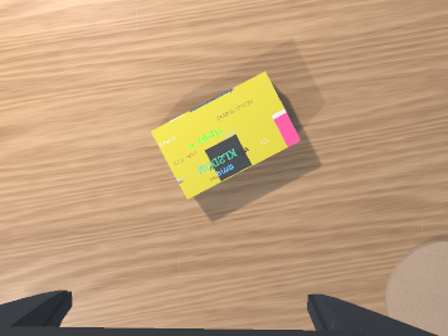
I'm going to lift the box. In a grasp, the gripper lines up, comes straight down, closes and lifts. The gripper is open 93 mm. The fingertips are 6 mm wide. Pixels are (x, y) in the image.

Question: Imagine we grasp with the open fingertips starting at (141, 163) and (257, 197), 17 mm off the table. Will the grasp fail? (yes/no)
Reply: yes
